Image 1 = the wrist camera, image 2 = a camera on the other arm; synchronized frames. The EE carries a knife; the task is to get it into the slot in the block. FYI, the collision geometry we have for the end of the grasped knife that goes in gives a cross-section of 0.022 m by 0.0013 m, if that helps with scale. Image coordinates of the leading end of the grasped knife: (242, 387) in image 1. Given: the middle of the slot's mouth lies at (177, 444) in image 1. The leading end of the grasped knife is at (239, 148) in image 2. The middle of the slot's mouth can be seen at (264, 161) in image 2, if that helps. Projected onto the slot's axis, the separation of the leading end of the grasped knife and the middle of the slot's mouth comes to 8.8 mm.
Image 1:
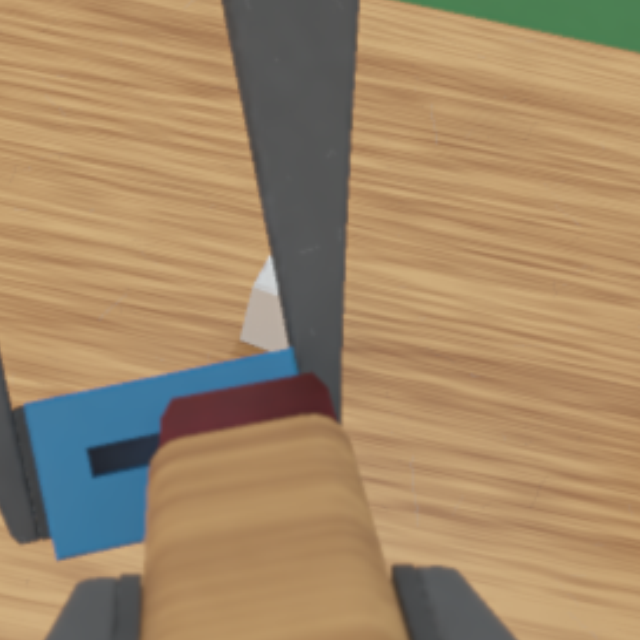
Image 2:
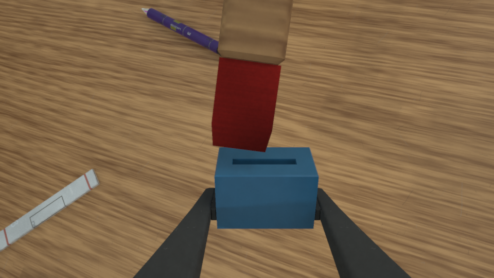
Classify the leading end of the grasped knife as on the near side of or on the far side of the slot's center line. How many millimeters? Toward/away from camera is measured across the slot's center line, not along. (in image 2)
Near side, 5.9 mm
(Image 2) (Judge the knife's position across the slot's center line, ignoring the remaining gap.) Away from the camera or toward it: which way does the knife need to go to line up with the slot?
away
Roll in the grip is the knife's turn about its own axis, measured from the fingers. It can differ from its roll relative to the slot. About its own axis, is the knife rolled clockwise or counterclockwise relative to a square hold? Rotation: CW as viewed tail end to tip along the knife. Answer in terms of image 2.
Counterclockwise
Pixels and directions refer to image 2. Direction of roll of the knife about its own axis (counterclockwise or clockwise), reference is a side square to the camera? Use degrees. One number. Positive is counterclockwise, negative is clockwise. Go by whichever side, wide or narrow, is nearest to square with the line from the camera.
0.6
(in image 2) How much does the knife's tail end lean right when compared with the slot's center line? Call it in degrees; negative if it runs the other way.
7.5
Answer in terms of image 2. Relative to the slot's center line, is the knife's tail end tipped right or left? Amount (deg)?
Right, 7.5°
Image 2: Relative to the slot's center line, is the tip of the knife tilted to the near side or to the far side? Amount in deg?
Near side, 19.9°
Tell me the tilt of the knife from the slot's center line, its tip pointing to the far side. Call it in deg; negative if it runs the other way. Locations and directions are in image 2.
-19.9
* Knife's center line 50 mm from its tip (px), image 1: (260, 541)
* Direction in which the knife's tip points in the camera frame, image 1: [-0.02, -0.31, 0.95]
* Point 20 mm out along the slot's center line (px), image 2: (265, 114)
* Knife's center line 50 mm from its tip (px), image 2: (257, 7)
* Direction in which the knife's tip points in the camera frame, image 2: [-0.13, 0.98, 0.12]
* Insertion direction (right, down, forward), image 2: [0.00, 0.89, 0.45]
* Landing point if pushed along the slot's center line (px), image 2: (239, 169)
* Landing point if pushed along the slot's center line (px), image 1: (236, 389)
